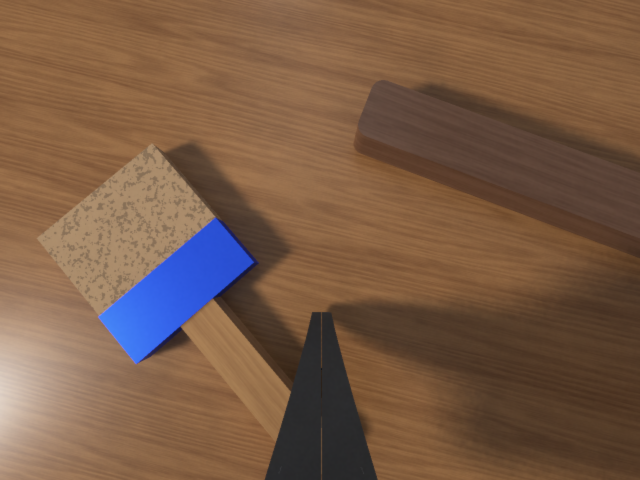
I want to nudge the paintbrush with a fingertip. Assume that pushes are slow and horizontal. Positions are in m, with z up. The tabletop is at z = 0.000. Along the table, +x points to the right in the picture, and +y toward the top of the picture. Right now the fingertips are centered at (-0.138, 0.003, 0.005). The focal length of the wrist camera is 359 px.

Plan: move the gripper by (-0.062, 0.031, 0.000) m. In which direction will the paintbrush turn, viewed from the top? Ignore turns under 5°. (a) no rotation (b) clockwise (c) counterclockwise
c

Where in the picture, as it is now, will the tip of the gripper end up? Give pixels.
(185, 245)

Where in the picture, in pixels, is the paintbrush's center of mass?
(185, 292)

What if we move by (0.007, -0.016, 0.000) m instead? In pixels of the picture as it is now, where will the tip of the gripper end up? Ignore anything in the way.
(336, 350)

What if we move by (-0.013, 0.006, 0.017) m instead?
(290, 304)

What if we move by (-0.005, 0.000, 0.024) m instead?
(308, 322)

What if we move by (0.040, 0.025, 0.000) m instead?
(408, 259)

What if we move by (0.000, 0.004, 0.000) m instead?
(321, 306)

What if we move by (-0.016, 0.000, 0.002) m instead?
(286, 315)
